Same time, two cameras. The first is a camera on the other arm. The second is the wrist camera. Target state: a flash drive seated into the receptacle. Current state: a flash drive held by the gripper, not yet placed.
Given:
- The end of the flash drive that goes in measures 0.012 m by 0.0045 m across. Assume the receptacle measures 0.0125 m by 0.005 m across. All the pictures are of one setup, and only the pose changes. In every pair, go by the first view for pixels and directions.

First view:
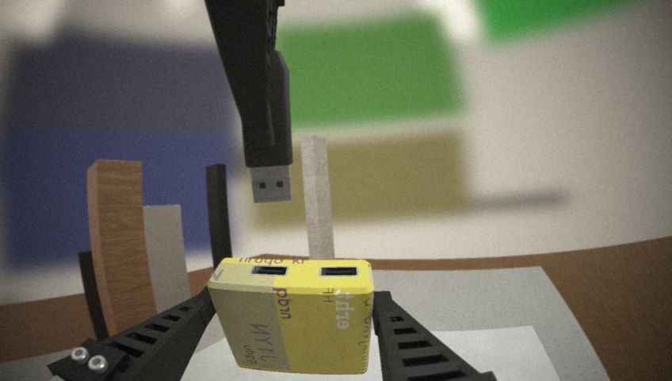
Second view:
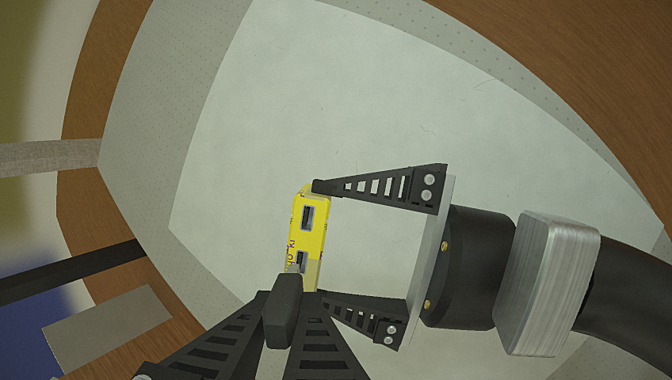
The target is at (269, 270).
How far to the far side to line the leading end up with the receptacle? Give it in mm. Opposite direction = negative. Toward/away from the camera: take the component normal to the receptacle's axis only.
+1.4
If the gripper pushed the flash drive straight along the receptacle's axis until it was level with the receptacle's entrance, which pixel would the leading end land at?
(282, 270)

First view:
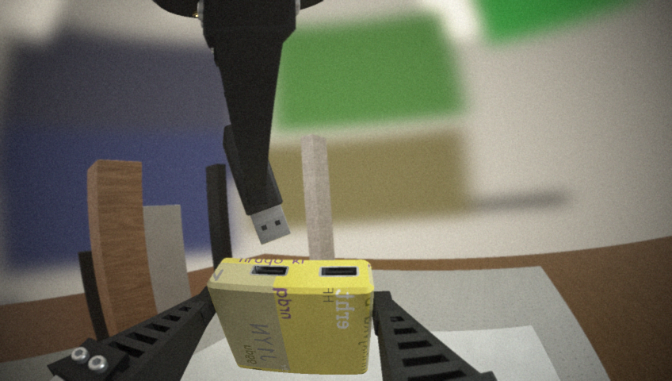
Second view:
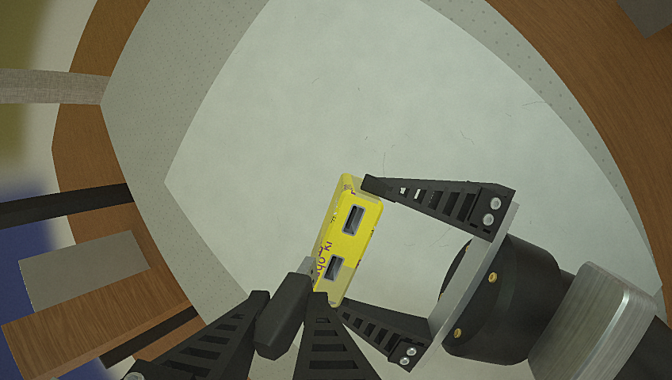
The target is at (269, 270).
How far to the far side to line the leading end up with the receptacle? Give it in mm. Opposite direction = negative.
-9.0
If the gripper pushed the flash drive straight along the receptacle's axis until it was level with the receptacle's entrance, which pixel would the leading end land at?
(278, 256)

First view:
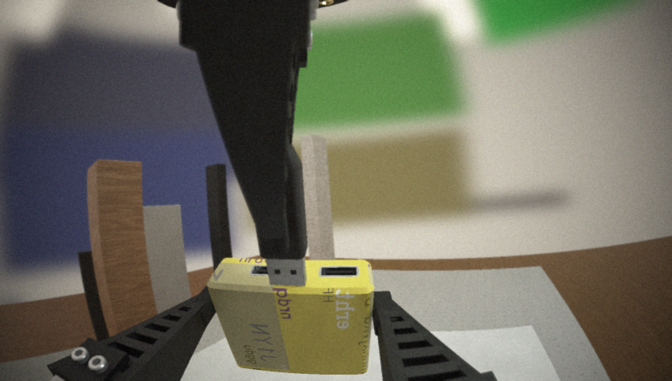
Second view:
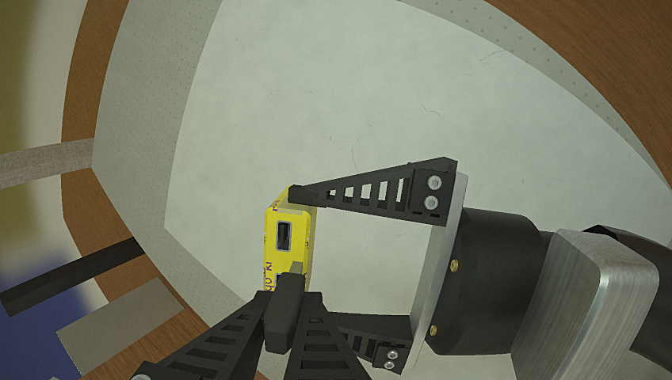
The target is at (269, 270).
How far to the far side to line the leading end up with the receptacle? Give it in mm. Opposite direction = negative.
+8.8
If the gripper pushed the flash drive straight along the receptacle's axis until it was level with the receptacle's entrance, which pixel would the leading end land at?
(288, 282)
